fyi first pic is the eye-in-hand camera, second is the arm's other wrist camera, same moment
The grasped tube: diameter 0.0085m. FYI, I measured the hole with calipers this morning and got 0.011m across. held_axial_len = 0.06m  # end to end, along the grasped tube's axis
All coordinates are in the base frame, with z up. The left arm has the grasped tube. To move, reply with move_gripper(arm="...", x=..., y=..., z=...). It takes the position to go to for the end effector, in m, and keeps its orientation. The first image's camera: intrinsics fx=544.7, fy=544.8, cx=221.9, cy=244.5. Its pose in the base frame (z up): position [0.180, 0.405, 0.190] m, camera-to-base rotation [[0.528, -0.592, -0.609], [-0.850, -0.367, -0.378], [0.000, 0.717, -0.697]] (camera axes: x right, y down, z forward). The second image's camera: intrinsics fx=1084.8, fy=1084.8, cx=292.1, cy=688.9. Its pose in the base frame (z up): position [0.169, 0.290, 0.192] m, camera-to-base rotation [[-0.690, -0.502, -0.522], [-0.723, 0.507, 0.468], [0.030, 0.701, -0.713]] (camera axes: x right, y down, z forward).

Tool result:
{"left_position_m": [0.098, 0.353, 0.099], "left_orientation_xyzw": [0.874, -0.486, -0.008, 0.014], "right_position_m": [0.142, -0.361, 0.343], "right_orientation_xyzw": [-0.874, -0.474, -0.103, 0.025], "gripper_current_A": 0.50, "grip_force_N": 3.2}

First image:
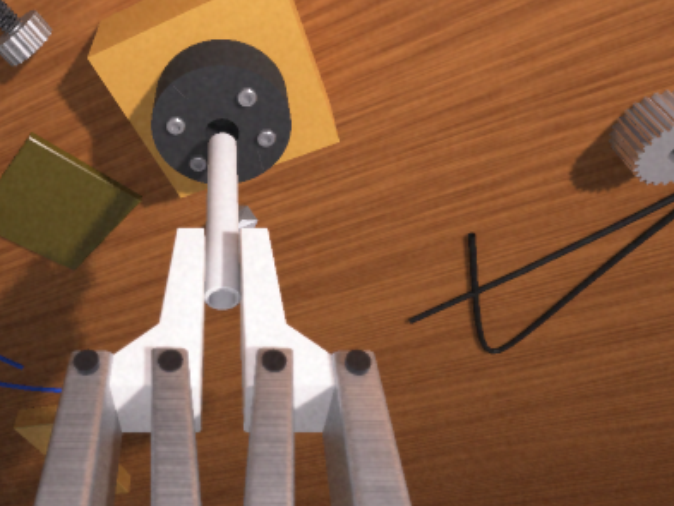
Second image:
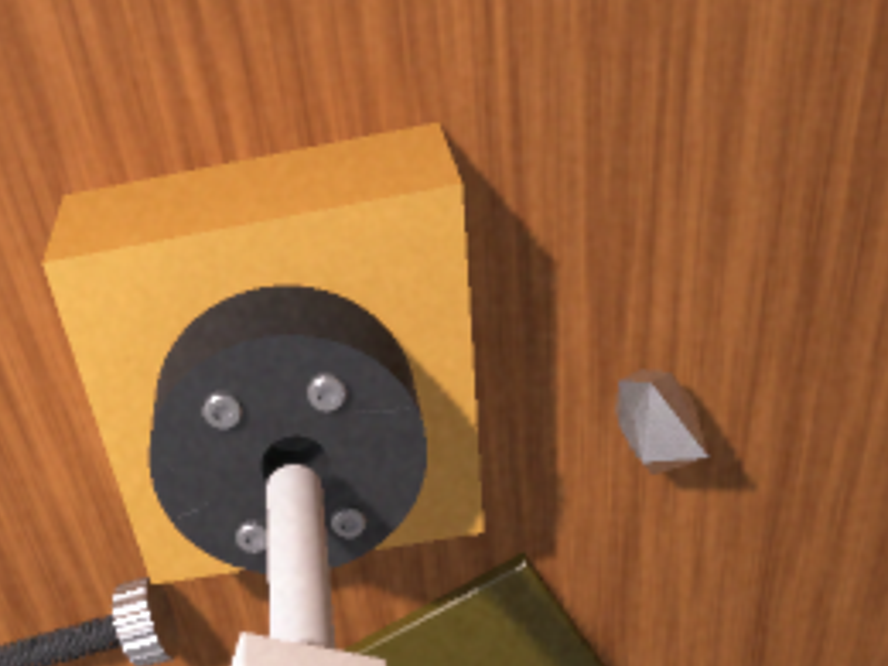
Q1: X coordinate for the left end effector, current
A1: 0.098 m
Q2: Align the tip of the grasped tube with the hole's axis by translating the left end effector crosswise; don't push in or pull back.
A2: move_gripper(arm="left", x=0.098, y=0.353, z=0.099)
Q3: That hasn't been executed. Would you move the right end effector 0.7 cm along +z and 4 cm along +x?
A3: move_gripper(arm="right", x=0.182, y=-0.361, z=0.350)
